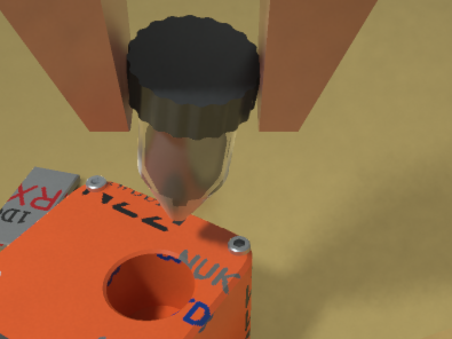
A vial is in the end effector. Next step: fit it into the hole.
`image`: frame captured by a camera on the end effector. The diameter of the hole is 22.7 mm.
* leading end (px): [178, 212]
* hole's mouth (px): [150, 283]
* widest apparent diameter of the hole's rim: 89 px
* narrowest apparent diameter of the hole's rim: 66 px
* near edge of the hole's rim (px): [153, 318]
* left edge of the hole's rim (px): [105, 288]
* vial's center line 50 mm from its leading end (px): [194, 62]
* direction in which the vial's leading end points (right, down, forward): [-0.12, 0.60, 0.79]
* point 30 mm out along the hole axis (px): [139, 194]
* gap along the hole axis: 12.1 mm
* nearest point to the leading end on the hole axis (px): [146, 249]
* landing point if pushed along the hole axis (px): [180, 246]
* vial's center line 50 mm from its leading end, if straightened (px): [164, 34]
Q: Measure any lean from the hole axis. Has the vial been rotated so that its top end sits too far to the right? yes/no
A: yes
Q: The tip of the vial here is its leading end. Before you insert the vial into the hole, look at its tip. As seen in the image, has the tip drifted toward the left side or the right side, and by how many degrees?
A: The left side, 6.0 degrees
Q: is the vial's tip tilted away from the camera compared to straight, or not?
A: yes
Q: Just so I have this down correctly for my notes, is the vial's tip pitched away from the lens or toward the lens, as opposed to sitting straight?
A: Away
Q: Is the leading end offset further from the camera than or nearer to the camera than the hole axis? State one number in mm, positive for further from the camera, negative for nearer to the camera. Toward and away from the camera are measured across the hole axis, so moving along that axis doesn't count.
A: 12.1
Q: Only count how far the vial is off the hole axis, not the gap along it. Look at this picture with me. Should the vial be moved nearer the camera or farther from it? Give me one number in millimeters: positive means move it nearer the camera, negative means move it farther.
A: +12.1 mm
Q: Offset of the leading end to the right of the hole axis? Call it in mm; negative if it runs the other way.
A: 8.8
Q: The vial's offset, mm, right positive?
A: 8.8 mm
